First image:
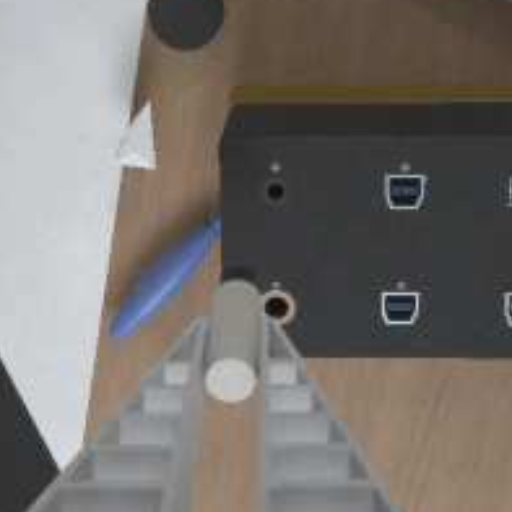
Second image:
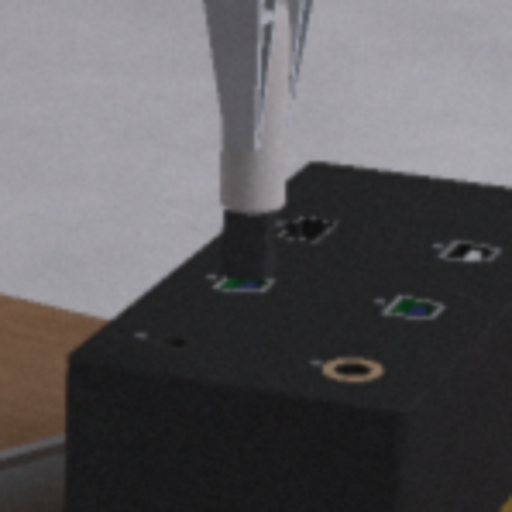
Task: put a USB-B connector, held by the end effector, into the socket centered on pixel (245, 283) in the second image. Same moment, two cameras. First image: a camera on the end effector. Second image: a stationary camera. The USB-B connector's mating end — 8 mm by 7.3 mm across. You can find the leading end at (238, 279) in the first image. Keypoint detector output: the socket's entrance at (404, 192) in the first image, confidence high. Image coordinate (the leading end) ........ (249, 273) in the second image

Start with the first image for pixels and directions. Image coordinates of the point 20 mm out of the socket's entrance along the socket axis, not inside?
(415, 218)
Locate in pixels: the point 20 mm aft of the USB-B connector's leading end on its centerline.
(235, 316)
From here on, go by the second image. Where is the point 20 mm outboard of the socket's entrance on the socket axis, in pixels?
(248, 178)
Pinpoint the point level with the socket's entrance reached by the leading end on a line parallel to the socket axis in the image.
(247, 373)
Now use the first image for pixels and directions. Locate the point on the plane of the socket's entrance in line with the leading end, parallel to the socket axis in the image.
(243, 252)
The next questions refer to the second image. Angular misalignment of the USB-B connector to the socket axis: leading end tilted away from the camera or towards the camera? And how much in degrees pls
2° towards
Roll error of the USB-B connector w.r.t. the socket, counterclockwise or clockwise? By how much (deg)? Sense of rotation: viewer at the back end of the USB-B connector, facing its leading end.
0°
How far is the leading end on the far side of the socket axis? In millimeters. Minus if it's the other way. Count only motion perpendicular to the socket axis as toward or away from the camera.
-45.2
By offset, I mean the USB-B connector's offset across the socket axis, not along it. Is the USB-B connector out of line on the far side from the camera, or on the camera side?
On the camera side, 45.2 mm.
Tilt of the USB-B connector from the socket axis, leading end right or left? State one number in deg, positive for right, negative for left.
-1
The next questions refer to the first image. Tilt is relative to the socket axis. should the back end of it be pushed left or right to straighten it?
left
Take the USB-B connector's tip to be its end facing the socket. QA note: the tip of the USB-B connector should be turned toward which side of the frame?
Right
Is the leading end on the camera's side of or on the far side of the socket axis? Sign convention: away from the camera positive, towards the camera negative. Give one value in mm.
12.2
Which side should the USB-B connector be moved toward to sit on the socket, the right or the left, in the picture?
right
